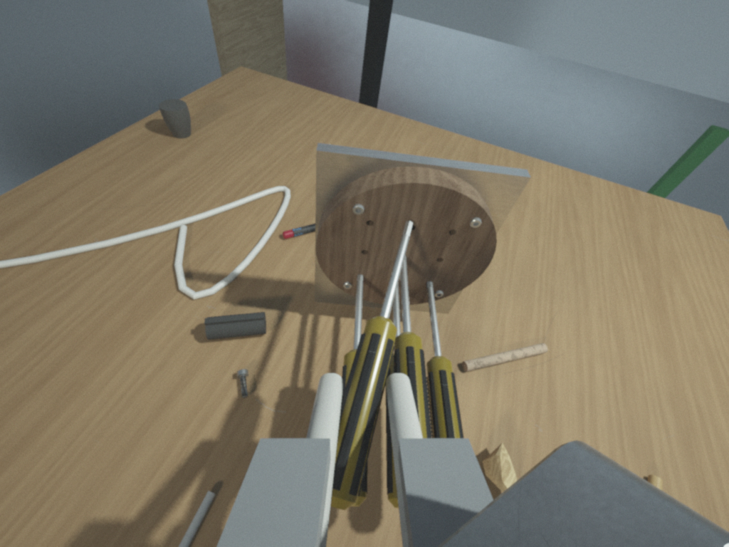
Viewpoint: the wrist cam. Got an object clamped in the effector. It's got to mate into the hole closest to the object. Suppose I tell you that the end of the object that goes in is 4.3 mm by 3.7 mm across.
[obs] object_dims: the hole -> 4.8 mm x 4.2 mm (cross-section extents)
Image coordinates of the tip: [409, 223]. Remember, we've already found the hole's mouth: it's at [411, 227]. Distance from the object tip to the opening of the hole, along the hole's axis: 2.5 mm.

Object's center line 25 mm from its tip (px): [399, 258]
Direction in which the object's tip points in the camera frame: [0.27, -0.81, 0.51]
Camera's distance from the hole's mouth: 19.4 cm
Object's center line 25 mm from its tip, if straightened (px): [412, 257]
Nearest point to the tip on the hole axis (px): [411, 230]
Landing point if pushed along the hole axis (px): [409, 219]

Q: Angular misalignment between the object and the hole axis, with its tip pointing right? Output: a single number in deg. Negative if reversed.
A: +15

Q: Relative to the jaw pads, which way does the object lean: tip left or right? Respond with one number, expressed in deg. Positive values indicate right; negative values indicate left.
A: +15

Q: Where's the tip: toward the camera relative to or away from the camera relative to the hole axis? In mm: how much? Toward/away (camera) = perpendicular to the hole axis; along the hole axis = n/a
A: Toward, 6 mm

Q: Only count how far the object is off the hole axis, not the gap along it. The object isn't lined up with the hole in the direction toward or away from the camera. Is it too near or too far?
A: Too near

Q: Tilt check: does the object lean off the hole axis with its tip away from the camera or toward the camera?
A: Toward

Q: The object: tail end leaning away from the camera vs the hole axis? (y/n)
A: Yes

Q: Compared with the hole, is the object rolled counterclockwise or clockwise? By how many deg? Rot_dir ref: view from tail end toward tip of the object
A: Unclear from this view: somewhere between 3 degrees clockwise and 40 degrees counterclockwise. I'd look again from closer, or from another side.
